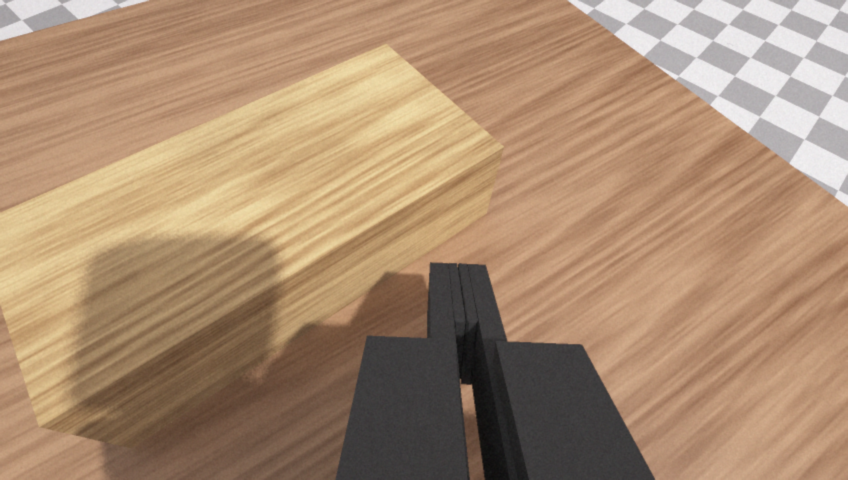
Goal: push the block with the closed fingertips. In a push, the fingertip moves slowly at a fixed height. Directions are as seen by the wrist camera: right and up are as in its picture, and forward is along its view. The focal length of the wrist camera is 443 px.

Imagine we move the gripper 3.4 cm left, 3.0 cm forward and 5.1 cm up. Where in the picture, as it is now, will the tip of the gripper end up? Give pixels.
(347, 126)

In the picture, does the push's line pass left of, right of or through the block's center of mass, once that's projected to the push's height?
Right of it

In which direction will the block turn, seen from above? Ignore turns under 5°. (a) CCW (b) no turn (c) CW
a

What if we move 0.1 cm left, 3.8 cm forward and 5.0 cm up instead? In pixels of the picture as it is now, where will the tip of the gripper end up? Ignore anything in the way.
(443, 135)

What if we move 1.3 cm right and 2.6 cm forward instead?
(491, 281)

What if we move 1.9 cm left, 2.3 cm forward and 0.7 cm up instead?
(390, 261)

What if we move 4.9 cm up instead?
(455, 104)
